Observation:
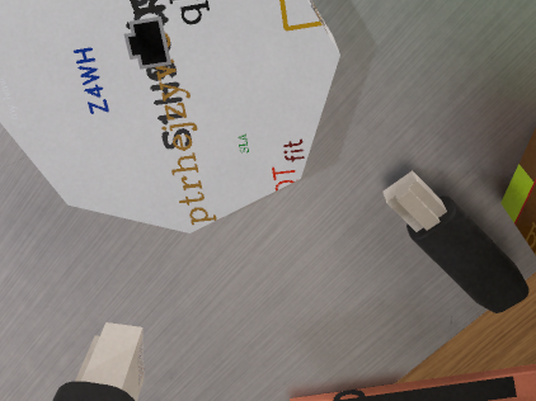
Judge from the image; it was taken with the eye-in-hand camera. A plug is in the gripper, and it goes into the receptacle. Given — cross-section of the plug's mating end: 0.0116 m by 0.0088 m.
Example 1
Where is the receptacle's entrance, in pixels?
(150, 43)
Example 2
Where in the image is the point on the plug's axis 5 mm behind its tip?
(117, 371)
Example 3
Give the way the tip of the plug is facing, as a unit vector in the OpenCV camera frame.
[0.18, -0.37, 0.91]
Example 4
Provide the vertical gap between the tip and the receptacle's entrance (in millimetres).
79.8 mm
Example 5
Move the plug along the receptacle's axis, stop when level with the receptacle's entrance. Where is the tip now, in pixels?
(179, 143)
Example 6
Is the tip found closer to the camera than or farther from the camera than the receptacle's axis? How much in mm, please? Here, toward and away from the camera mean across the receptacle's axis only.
Farther, 26.5 mm
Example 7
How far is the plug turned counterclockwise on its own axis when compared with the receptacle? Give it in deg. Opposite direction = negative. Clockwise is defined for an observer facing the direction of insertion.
-11
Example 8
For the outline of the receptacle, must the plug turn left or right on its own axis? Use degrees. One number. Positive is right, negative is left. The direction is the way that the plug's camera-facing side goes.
-11
